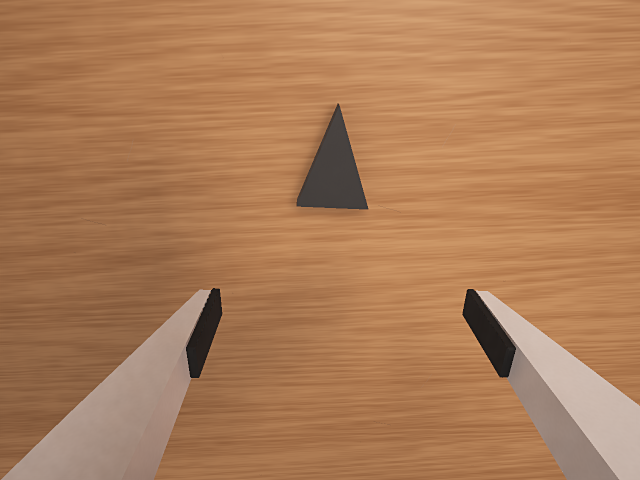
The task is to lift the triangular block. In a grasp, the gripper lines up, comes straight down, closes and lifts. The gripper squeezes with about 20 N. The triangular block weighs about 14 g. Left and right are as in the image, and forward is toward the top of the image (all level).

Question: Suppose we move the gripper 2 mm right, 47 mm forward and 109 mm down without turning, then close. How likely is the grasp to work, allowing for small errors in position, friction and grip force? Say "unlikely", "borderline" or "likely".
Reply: likely
